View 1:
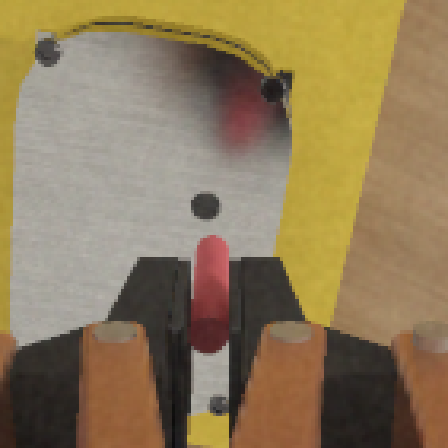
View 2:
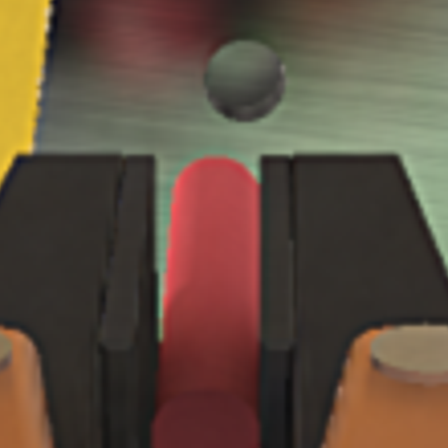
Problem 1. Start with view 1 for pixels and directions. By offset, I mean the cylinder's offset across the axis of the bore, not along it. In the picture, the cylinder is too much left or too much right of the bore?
Too much right
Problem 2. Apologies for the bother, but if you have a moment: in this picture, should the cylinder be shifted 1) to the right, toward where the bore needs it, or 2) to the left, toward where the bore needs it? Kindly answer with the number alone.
2
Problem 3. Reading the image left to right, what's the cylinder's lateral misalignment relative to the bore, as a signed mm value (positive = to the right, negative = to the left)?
+2.8 mm
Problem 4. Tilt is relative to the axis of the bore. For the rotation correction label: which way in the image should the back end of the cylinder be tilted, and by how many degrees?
Left, 3°
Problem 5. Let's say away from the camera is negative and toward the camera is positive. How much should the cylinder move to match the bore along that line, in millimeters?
-2.9 mm
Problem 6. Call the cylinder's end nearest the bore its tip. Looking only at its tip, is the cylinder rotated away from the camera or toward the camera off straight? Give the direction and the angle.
Away from the camera, 7°
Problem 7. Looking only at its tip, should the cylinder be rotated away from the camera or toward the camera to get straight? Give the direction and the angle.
Toward the camera, 7°
